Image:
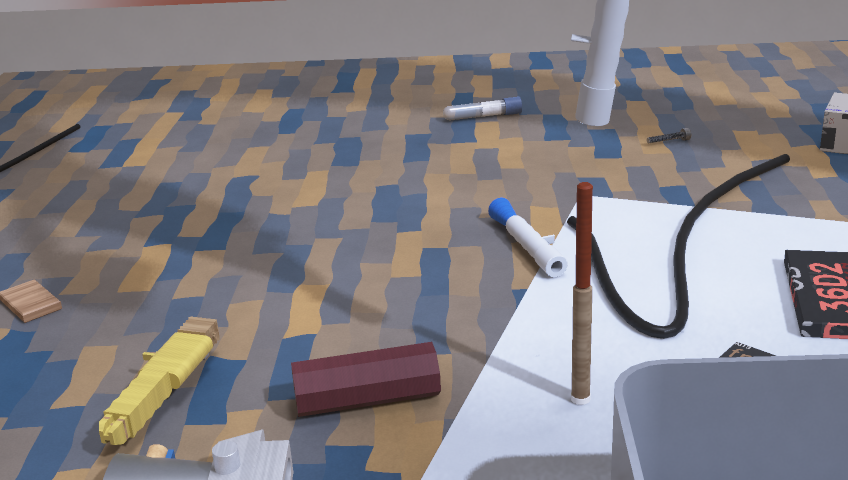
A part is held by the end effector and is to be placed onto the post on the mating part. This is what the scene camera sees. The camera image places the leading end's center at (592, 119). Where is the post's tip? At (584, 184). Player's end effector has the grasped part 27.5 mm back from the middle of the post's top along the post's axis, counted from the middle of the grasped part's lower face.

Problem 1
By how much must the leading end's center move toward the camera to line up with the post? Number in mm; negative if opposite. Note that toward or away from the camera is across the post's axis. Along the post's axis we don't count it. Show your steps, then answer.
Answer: Leading end at (592, 119), post at (584, 184)
Gap along the axis ≈ 27.5 mm
Pushed straight on, it lands at (590, 192)
Its miss has a component of 8.5 px toward the camera
Scale that way ≈ 1.14 px/mm
Offset = 8.5 / 1.14 = 7.5 mm
Answer: -7.5

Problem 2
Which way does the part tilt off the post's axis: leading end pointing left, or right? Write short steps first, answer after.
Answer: Leading end at (592, 119)
30 mm back along its center line: (607, 36)
If it were straight, that would be at (593, 34)
The difference has a component of 13.1 px right
At about 3.07 px/mm, that's 13.1 / 3.07 = 4.3 mm
Its back end leans asin(4.3 / 30) = 8° that way, so its leading end points left
Answer: Left

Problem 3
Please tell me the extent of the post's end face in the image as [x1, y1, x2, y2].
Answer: [579, 181, 590, 186]

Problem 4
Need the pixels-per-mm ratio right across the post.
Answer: 2.8

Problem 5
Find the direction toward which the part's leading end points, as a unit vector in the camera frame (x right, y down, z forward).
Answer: [-0.09, 0.86, 0.50]

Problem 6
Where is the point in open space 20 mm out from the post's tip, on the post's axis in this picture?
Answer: (585, 132)

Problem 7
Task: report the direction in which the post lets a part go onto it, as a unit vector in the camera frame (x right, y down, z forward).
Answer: [0.05, 0.89, 0.45]
